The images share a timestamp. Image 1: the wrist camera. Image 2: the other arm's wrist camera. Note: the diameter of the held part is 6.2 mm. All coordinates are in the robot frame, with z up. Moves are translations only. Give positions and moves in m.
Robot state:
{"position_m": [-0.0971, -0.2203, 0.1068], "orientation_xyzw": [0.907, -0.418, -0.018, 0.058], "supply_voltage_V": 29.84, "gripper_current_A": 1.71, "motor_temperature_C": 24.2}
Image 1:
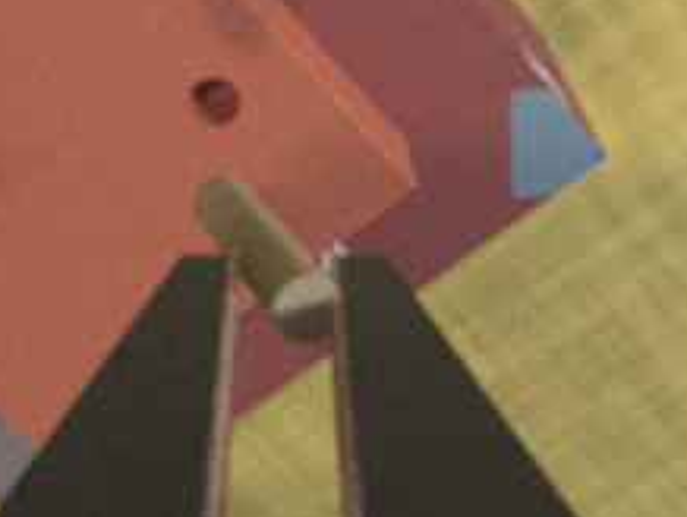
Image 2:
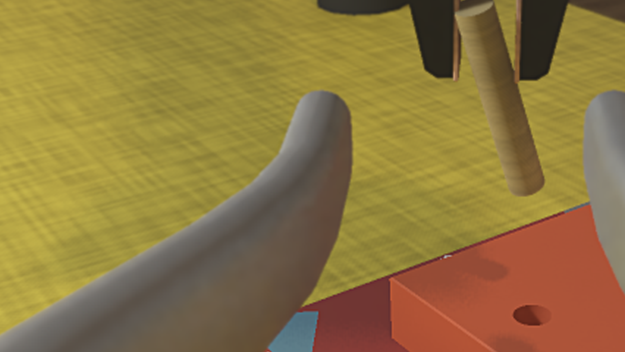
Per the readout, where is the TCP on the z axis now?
0.1068 m
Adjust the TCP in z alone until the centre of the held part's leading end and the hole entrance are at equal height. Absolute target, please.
[-0.0971, -0.2203, 0.0822]
